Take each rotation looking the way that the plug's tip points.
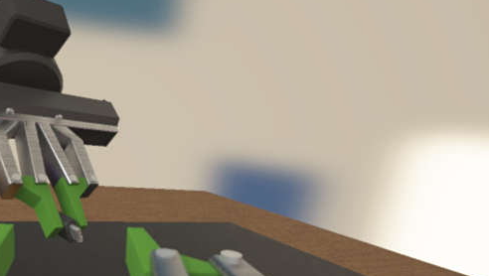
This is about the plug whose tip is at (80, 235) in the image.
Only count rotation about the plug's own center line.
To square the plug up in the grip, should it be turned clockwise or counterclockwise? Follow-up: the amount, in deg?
24° counterclockwise
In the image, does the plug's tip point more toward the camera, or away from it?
toward
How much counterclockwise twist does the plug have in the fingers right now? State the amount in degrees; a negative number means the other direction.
-24
